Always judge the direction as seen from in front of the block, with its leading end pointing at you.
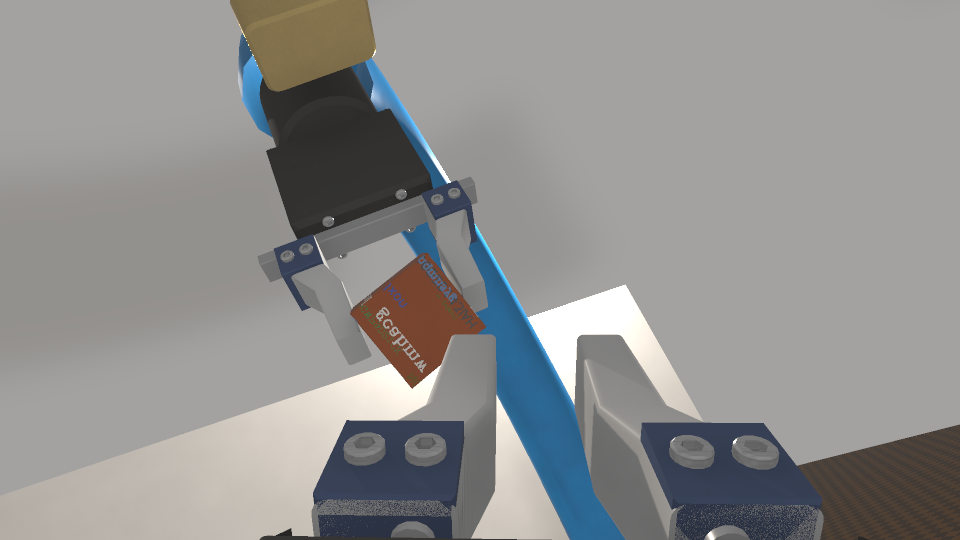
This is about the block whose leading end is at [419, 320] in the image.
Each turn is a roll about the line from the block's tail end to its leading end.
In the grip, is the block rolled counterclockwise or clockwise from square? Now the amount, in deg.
Counterclockwise, 17 degrees
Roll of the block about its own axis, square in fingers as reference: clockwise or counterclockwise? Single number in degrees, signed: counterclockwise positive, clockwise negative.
17
